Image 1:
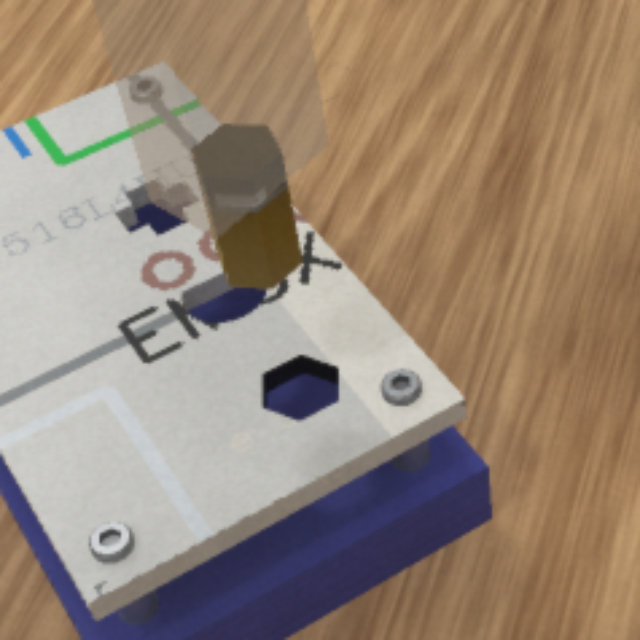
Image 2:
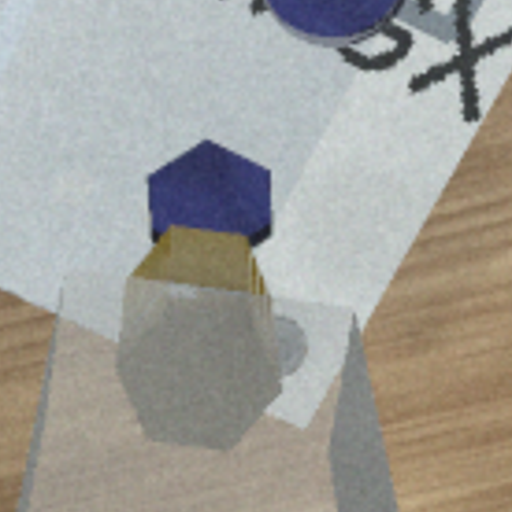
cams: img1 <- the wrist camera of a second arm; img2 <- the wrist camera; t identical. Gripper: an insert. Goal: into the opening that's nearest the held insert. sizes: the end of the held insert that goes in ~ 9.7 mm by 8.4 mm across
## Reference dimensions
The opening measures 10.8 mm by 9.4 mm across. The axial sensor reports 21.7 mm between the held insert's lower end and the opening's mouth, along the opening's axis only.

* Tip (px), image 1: x=260, y=262
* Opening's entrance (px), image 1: x=300, y=387
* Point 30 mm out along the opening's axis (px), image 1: x=261, y=204
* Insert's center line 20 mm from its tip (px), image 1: x=229, y=120
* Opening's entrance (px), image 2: x=210, y=206
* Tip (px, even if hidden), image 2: x=199, y=288
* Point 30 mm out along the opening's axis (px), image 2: x=212, y=350
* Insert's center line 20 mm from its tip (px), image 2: x=198, y=408
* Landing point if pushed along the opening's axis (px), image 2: x=199, y=192
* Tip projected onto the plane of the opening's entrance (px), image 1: x=288, y=388

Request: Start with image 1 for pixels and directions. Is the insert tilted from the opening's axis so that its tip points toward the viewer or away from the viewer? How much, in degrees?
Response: 0°

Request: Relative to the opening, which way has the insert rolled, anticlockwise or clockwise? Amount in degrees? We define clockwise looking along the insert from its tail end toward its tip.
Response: 19° anticlockwise

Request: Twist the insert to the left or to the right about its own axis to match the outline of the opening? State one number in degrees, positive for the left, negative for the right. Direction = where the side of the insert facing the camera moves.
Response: 19

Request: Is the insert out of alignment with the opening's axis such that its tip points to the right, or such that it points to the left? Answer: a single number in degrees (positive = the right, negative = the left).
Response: 0

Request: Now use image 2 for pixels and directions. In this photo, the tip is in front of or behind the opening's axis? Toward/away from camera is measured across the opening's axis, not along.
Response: In front
